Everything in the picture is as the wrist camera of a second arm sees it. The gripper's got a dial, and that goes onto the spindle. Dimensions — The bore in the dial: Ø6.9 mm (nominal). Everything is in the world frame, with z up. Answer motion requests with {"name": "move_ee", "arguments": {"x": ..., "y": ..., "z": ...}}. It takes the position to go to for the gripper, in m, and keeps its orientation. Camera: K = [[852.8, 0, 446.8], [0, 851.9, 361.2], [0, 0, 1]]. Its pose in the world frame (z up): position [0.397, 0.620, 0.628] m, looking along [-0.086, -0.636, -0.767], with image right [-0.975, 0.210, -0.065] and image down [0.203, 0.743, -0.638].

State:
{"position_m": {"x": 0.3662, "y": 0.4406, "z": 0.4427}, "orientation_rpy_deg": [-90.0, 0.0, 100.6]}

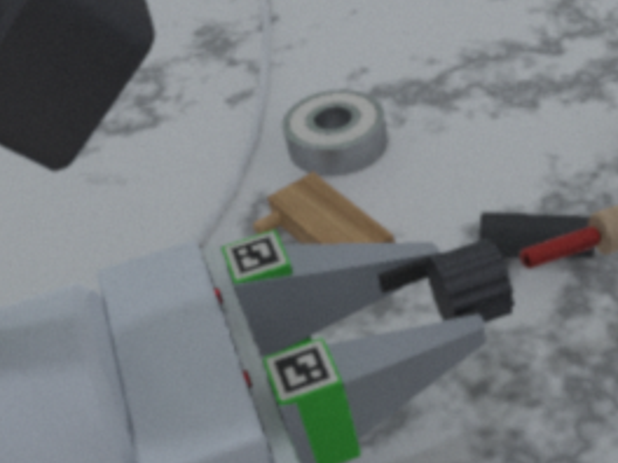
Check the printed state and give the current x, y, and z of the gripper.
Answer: {"x": 0.3662, "y": 0.4406, "z": 0.4427}
